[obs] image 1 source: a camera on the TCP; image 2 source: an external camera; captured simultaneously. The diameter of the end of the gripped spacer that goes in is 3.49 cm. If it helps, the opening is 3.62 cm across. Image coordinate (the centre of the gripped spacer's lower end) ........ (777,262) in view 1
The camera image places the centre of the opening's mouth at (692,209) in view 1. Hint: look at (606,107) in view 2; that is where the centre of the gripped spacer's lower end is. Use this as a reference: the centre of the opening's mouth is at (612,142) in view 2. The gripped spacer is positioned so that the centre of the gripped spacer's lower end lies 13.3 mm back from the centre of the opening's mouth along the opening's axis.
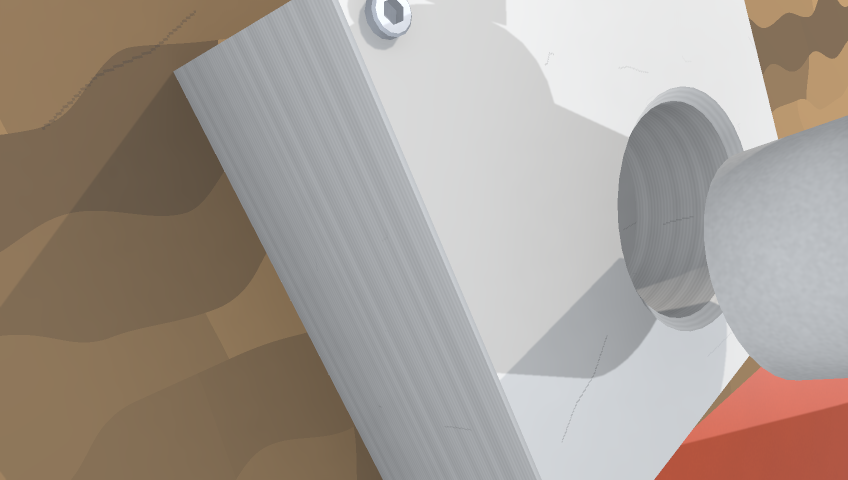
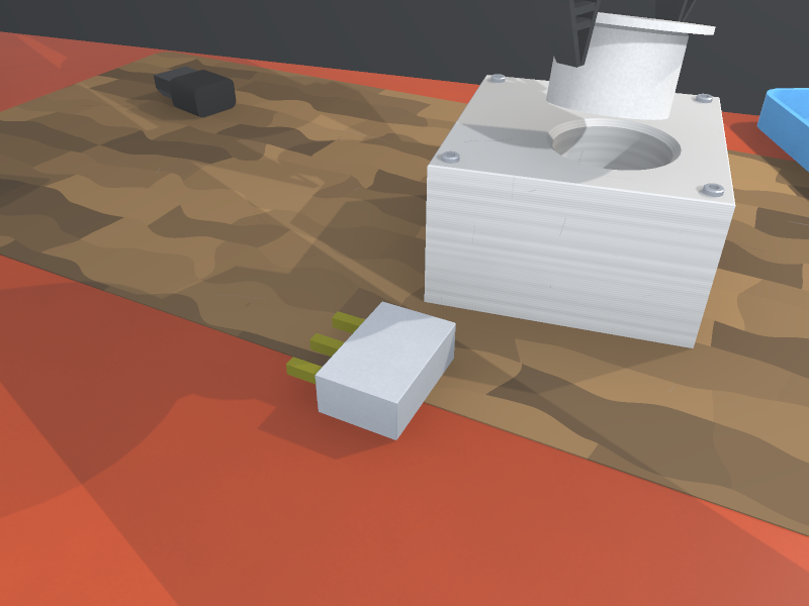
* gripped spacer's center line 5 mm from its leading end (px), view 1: (810,255)
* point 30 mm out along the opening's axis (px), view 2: (630,42)
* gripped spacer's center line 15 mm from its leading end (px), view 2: (618,53)
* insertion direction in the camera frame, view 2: [0.00, 0.82, 0.58]
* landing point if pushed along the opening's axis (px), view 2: (599,150)
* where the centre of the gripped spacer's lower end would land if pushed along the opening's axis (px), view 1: (694,260)

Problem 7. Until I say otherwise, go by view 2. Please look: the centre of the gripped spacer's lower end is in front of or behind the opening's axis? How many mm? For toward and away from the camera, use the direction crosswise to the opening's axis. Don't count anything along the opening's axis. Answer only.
in front, 7.7 mm

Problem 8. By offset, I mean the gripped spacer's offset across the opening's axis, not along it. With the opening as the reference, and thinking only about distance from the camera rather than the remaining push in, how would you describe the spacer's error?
Closer to the camera than the target

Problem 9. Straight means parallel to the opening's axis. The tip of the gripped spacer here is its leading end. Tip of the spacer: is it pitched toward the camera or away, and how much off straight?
Toward, 13°

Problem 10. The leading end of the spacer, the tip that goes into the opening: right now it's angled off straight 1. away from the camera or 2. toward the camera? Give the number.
2
